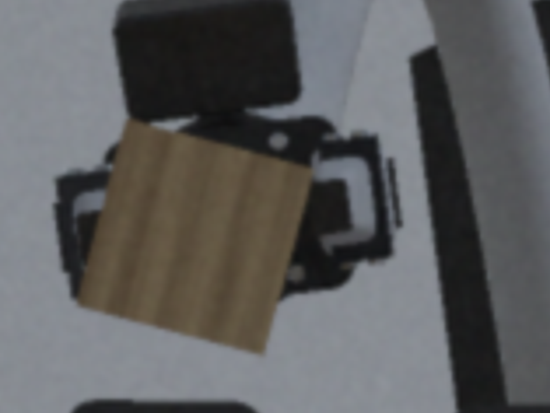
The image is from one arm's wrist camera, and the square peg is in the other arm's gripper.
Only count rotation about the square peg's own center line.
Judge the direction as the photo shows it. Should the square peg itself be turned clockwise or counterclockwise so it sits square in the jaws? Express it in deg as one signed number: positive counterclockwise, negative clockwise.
23

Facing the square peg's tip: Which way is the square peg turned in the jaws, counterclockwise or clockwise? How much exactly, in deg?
Clockwise, 23°

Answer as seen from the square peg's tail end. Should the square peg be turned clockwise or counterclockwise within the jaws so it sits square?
Clockwise

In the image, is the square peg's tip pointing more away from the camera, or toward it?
Toward
